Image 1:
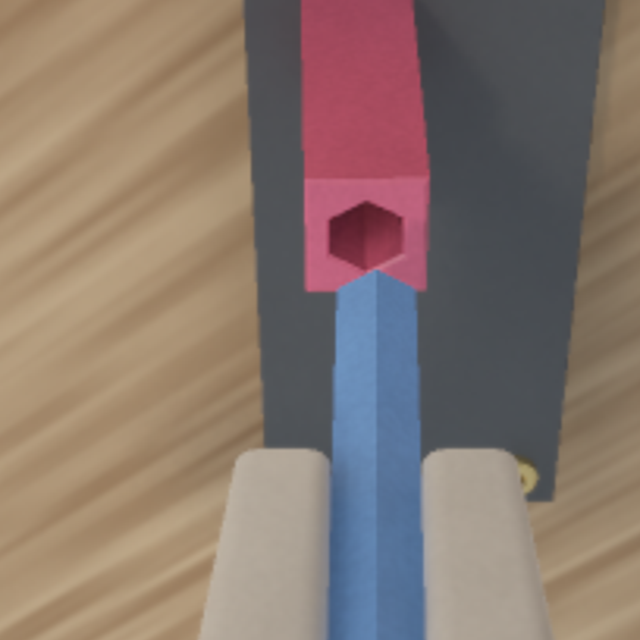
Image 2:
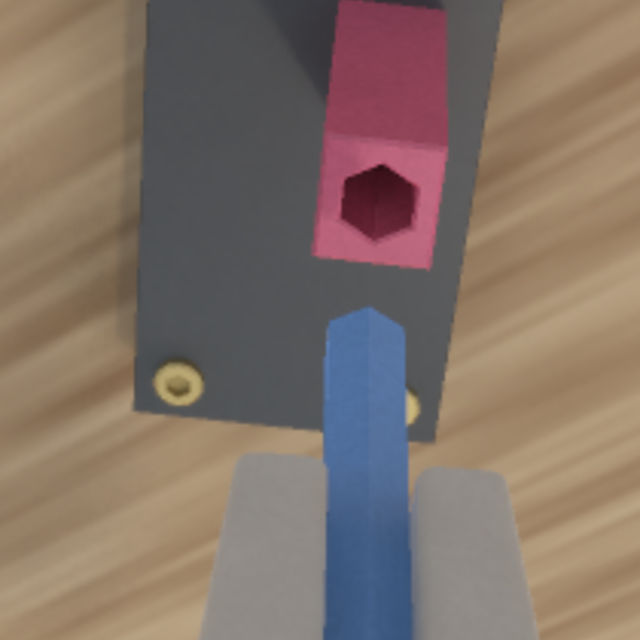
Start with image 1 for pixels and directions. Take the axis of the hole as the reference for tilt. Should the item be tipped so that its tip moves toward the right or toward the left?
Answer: Its tip should move toward the left.
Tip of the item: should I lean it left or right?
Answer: Left.
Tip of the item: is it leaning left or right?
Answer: Right.
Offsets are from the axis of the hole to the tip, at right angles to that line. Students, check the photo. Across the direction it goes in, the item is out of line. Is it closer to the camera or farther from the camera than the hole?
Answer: Closer
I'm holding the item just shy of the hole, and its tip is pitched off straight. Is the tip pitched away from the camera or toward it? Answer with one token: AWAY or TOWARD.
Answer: AWAY
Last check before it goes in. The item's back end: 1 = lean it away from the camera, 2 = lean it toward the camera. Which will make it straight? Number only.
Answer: 1
